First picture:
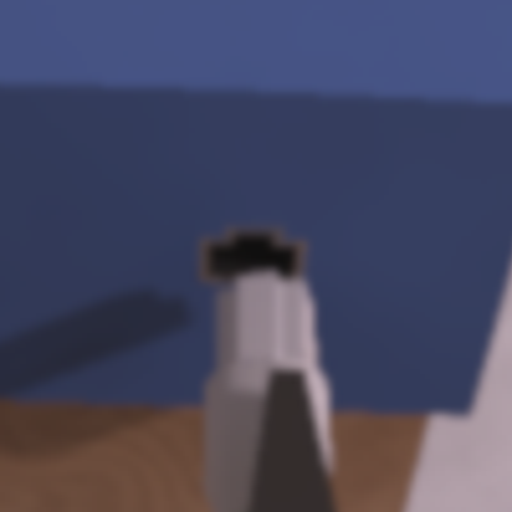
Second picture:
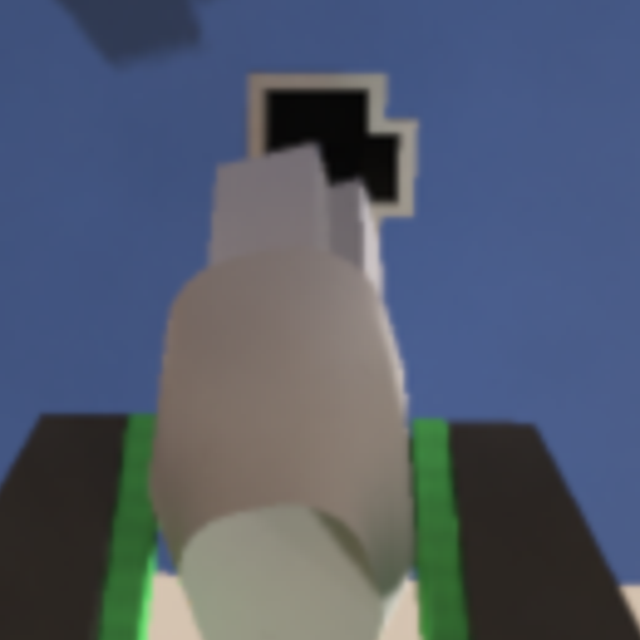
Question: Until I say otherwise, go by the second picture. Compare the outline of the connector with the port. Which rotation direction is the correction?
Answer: Clockwise
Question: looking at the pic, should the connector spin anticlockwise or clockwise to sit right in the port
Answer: clockwise
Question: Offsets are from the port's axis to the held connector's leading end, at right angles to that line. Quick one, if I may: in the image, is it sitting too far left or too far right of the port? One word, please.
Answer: left
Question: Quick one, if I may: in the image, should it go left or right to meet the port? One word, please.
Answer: right
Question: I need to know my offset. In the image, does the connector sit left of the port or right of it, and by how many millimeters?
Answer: Left of it, 2 mm
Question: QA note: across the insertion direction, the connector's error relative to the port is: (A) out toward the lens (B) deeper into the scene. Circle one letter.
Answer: B
